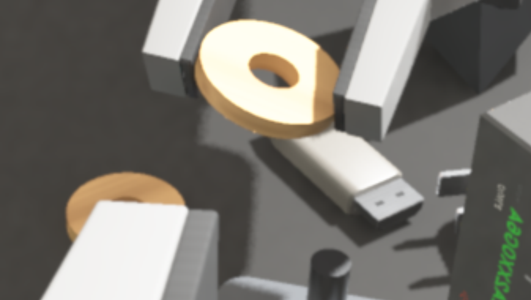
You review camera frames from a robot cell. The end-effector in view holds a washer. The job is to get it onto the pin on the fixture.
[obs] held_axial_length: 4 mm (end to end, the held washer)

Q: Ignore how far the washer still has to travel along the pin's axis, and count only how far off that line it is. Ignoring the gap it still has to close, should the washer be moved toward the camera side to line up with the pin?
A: Yes
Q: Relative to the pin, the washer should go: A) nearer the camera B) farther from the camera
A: A
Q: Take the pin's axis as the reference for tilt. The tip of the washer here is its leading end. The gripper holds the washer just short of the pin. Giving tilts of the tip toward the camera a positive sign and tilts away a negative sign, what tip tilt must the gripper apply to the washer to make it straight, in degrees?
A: +2°
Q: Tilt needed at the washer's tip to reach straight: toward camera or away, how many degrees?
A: Toward, 2°
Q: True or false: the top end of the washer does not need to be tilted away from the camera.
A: False
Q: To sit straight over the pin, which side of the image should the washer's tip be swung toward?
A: Right
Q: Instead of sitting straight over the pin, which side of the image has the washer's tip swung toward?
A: Left
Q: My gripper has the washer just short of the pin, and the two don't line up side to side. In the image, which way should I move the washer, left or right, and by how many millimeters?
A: Right, 15 mm
